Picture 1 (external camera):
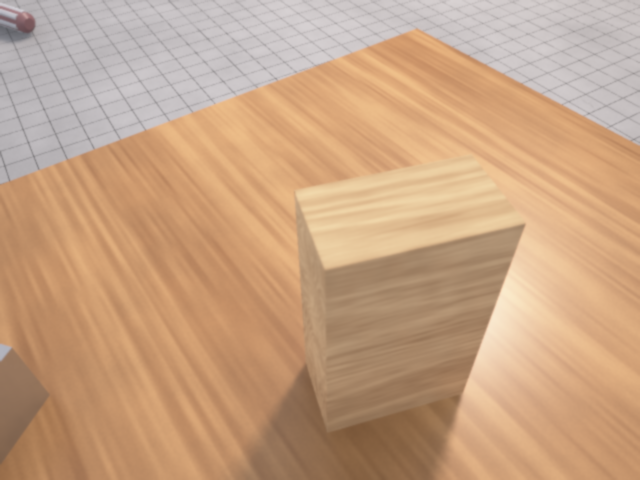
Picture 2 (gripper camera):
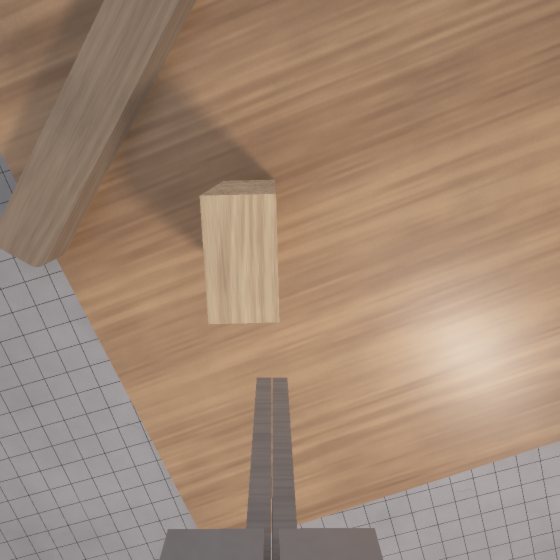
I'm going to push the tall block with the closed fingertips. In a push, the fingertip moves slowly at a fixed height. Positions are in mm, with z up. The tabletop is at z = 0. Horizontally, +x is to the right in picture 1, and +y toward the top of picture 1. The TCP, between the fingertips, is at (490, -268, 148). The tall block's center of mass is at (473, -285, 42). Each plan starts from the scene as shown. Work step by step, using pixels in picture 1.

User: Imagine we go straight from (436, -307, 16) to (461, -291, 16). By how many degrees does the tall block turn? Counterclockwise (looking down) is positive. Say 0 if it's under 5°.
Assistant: Center of mass: (391, 307)
Path: (272, 416) to (352, 370)
Looking along the push, its line passes 1 mm left of the center of mass.
That leaves almost no lever to turn it.
Answer: 0

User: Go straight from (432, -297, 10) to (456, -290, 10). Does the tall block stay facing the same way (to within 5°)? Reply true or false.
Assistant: Center of mass: (391, 307)
Path: (264, 395) to (335, 376)
The line of the push goes through the center of mass.
That leaves almost no lever to turn it.
Answer: true
